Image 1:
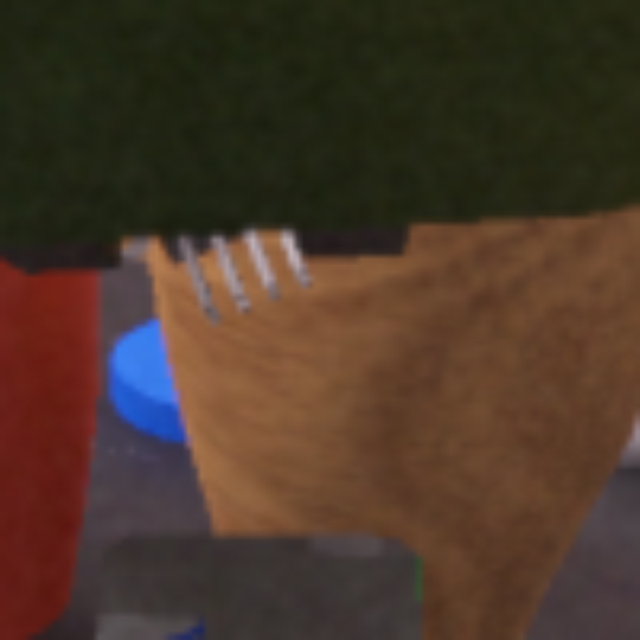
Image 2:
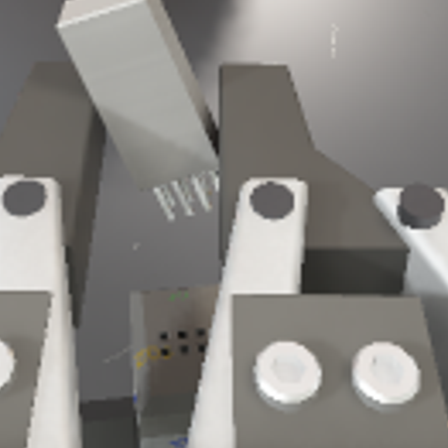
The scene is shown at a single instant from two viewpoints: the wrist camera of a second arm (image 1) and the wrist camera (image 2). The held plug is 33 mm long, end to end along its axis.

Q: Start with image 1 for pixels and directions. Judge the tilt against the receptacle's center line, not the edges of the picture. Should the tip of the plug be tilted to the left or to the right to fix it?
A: The tip should be tilted to the left.
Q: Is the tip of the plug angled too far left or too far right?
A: Too far right
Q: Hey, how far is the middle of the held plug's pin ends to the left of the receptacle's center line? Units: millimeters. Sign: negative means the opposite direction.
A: -1.5
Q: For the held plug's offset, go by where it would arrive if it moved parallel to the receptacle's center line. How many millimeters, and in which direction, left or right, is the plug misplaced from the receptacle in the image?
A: 1.5 mm, right
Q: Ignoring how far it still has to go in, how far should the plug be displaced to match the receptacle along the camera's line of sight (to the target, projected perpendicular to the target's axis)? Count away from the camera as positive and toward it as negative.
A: -3.8 mm
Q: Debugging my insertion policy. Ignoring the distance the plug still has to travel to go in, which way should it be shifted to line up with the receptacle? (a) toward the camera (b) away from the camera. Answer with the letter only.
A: a
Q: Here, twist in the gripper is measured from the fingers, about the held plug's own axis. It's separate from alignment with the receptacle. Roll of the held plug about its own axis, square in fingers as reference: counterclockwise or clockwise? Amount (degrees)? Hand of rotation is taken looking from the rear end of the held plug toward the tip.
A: clockwise, 0.8°
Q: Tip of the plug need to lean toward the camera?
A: No
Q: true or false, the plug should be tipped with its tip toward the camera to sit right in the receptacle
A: false
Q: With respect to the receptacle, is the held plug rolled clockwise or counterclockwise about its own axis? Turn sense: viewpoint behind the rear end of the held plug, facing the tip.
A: clockwise
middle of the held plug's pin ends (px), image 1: (258, 298)
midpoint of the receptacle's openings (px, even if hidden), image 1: (231, 556)
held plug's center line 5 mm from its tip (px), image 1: (237, 243)
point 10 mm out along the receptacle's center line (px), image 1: (235, 421)
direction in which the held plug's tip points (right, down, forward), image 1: [0.34, 0.87, -0.36]
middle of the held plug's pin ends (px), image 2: (199, 203)
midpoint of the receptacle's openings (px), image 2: (192, 340)
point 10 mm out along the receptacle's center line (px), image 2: (193, 288)
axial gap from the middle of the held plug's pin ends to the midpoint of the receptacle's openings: 21.0 mm
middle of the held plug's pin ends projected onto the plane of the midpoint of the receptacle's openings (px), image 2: (198, 316)
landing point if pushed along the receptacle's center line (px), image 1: (252, 566)
